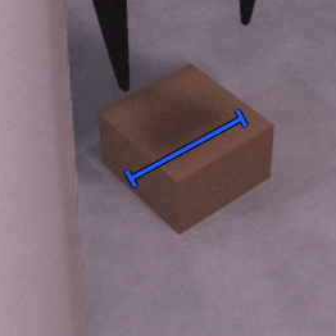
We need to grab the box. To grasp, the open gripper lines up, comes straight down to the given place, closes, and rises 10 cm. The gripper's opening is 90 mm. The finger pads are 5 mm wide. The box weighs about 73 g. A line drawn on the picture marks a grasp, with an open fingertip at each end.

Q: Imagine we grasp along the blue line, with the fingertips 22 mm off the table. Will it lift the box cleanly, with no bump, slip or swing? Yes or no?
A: Yes
